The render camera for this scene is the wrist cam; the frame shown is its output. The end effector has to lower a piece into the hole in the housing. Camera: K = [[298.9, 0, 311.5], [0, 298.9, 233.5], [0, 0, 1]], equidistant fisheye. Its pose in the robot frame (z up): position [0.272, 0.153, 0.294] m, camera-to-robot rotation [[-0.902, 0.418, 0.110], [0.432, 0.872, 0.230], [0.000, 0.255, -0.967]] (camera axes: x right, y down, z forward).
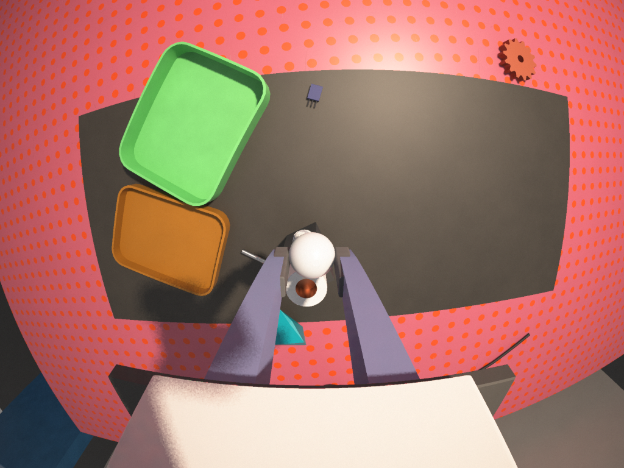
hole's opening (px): (306, 288)
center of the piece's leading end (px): (303, 240)
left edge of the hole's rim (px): (295, 288)
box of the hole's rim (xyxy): [295, 278, 317, 298]
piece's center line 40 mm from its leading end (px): (315, 262)
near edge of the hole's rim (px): (306, 278)
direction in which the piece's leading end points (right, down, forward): [-0.17, -0.25, 0.95]
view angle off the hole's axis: 25°
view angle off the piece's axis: 18°
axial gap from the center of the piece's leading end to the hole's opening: 10 mm
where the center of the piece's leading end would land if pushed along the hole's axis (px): (304, 236)
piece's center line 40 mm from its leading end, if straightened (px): (301, 263)

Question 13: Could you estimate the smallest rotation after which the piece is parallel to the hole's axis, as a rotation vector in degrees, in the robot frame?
[4, 9, 0]

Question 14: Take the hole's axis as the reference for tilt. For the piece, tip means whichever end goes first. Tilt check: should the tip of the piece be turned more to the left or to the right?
right

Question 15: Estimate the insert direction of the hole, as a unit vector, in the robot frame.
[0.00, 0.00, -1.00]

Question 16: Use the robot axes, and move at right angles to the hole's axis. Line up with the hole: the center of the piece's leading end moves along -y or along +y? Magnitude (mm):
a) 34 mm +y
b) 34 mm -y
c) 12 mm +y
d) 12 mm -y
a

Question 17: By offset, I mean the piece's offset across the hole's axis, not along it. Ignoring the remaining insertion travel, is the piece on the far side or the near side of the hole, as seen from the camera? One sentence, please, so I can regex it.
It is on the near side.

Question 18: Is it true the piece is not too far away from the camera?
Yes

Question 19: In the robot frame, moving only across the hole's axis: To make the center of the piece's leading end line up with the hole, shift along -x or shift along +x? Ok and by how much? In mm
+x, 15 mm

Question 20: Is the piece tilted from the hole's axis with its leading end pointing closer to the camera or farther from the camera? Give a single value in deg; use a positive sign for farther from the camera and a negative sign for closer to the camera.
1
